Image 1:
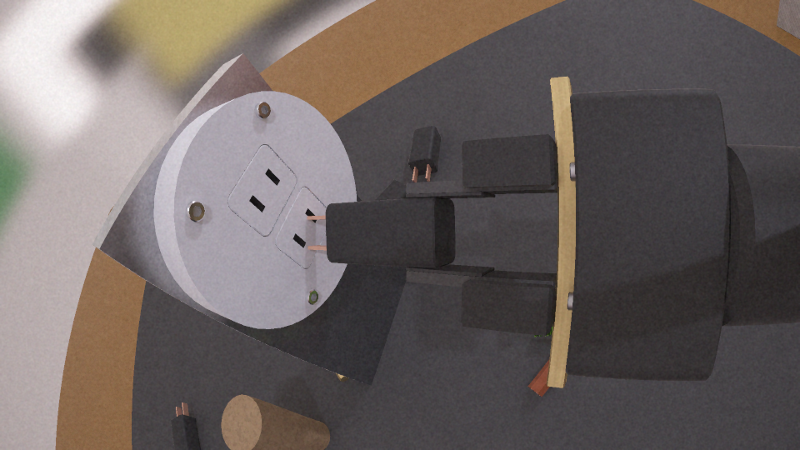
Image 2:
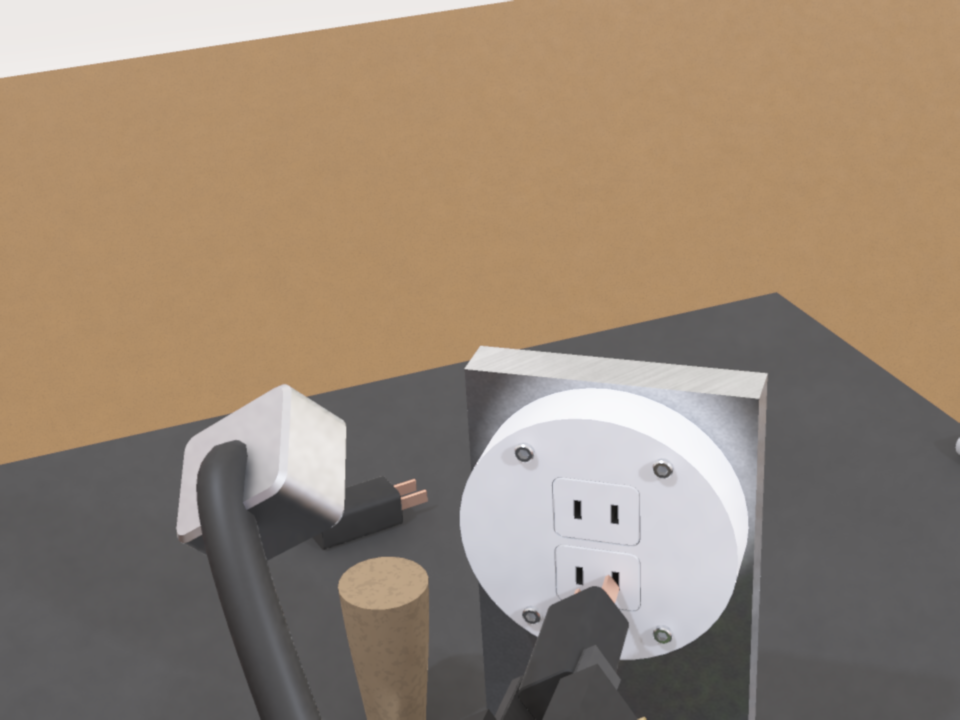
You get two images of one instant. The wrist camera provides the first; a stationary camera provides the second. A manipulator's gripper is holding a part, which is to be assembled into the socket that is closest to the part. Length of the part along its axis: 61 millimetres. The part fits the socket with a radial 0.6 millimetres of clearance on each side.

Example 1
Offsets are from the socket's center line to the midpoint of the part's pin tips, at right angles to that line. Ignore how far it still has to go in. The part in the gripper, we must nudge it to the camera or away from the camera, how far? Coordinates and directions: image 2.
To the camera, 3.5 mm.

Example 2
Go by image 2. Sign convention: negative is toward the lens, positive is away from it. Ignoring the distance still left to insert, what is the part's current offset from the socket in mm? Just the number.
3.5

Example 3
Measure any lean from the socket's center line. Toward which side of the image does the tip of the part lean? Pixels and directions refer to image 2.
Left

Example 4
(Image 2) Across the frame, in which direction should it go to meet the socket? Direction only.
left

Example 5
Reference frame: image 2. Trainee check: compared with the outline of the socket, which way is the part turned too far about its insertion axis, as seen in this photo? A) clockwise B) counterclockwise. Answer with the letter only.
B
